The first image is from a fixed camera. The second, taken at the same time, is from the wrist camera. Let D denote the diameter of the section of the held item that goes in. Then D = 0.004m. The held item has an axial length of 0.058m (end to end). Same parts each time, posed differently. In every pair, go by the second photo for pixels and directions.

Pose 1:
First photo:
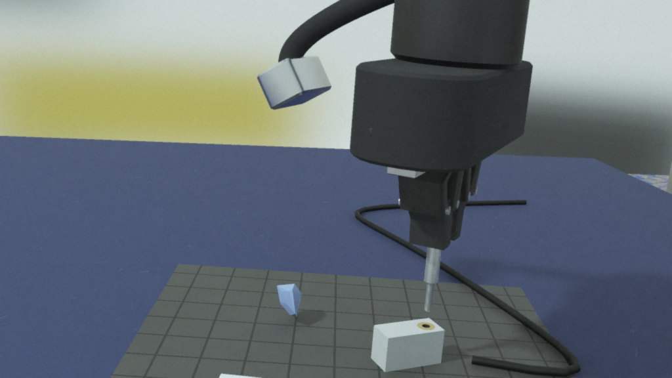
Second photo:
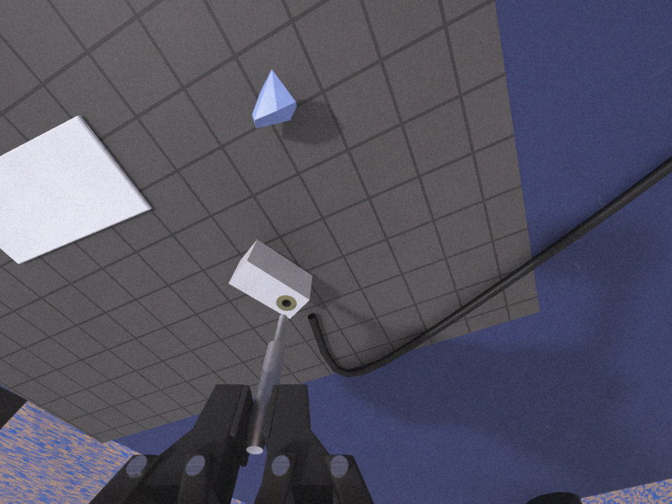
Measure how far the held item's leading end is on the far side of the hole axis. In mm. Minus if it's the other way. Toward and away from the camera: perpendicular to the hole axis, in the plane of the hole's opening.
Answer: 0.0
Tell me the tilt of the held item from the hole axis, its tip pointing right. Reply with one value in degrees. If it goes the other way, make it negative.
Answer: 0
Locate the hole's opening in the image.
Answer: [286, 303]

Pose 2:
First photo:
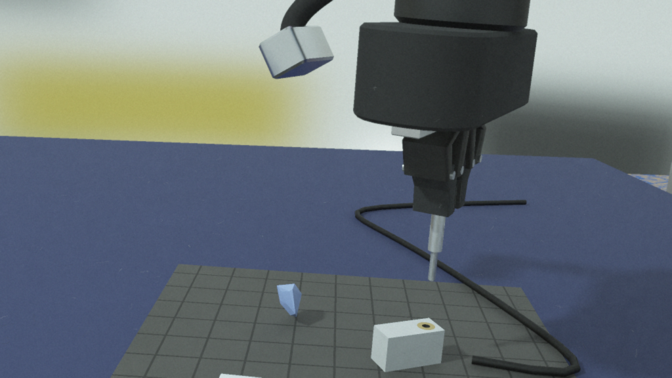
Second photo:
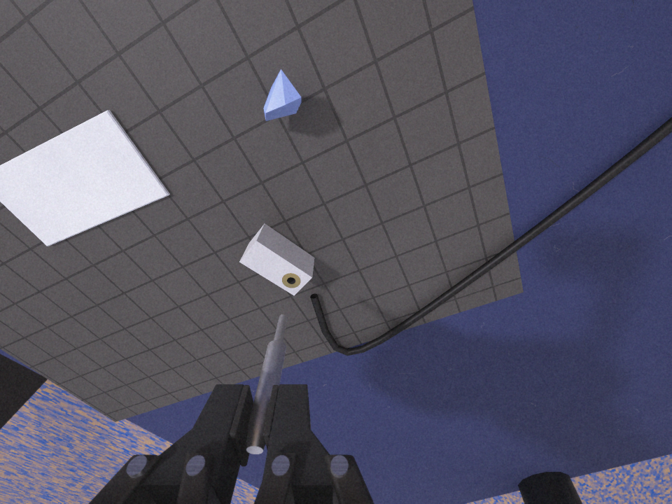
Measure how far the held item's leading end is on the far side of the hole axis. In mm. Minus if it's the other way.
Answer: 0.3
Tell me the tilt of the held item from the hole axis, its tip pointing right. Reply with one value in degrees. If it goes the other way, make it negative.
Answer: 0
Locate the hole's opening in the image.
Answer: [291, 280]

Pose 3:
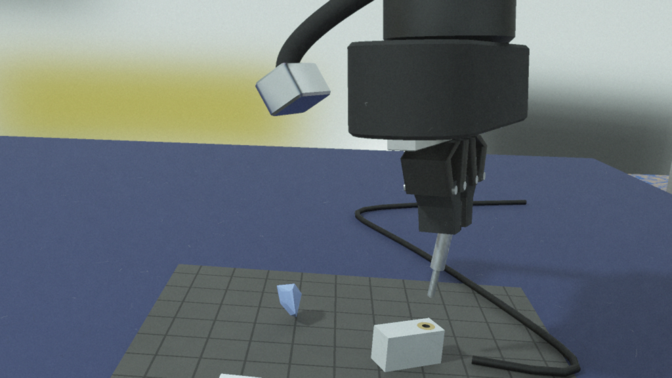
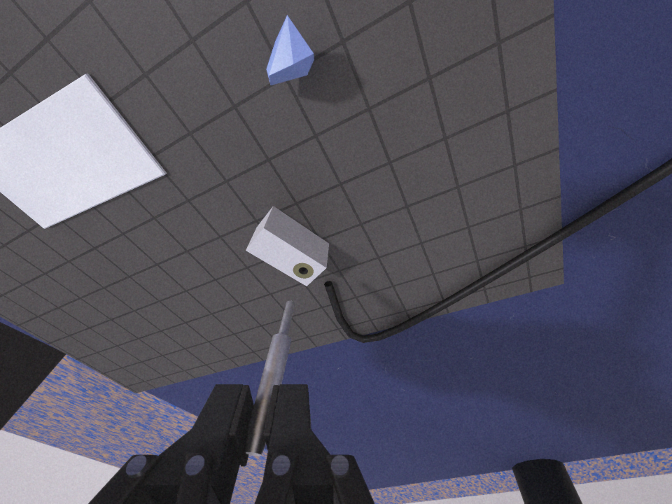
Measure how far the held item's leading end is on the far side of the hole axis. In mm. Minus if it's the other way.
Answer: 2.4
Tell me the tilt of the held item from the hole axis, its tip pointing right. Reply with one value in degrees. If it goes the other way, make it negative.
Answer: 1
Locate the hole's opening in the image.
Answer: [303, 270]

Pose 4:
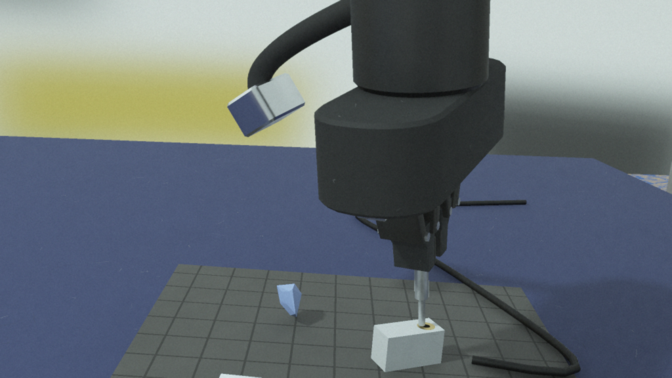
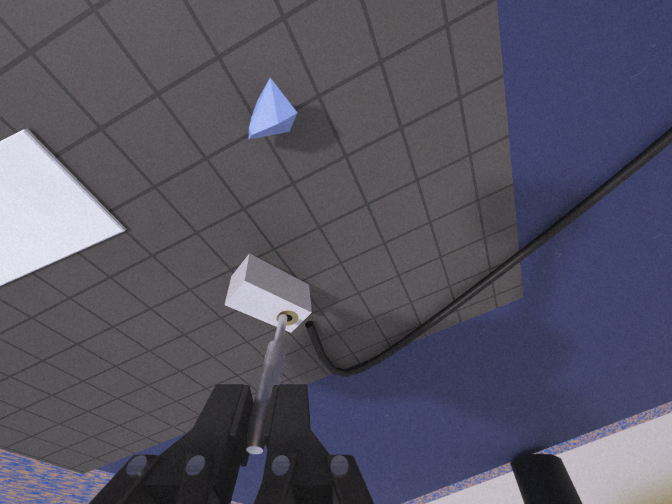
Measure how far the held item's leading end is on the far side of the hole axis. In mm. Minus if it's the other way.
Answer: -1.8
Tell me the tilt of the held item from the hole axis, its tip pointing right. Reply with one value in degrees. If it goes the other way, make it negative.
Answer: 8
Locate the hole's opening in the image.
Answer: [287, 318]
